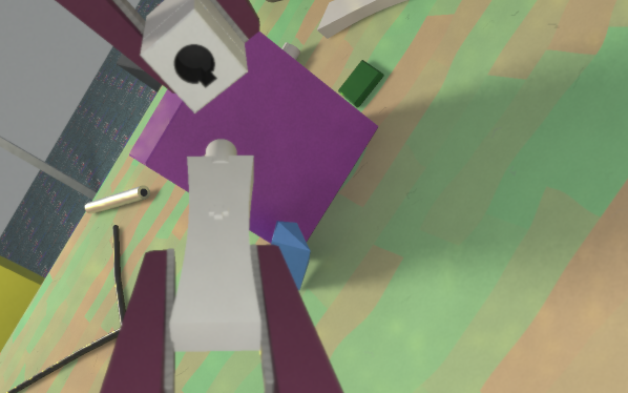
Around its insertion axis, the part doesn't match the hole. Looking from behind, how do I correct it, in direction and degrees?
Counter-clockwise by 38°
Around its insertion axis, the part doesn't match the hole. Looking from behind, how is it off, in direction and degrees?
Clockwise by 38°
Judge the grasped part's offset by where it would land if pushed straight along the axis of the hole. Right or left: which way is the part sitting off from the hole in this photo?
right
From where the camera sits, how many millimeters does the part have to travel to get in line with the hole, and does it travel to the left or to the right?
5.8 mm, to the left
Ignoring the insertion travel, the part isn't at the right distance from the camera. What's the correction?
Bring it closer to the camera.
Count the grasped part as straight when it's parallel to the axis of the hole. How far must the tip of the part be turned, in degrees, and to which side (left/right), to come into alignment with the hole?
2 degrees, left
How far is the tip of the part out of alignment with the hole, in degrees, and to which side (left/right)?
2 degrees, right
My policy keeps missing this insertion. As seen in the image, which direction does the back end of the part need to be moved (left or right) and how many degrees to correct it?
Right, 2 degrees
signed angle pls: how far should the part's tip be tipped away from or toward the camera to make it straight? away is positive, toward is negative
-2°
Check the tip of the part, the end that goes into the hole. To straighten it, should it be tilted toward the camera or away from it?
Toward the camera
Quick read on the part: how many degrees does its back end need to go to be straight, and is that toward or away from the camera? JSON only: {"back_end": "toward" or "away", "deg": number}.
{"back_end": "away", "deg": 2}
